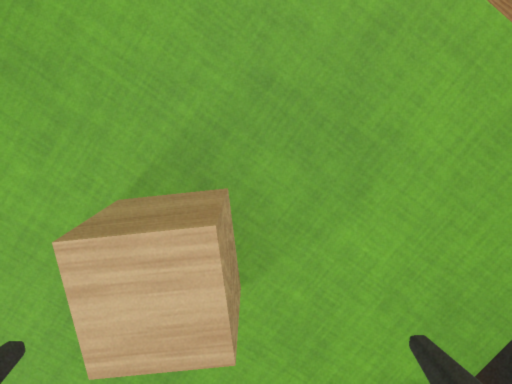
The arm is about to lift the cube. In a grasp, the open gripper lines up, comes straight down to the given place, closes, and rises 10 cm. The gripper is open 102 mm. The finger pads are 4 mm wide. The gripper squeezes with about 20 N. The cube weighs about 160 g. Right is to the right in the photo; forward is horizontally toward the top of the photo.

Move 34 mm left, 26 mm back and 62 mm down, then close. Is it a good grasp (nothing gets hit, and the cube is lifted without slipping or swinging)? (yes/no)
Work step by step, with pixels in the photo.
Open fingertips: (50, 303) and (269, 300)
Their height above the table: 47 mm
Way in: clear.
The fingers overlap it by 17 mm from their tips.
Width at the pads: 64 mm
Once gripped, the pads press on it about 5° from head-on.
Weight: about 160 g
Center of mass: (168, 270), 9 mm horizontally from the middle of where it's gripped
The pads can hold that.
Answer: yes
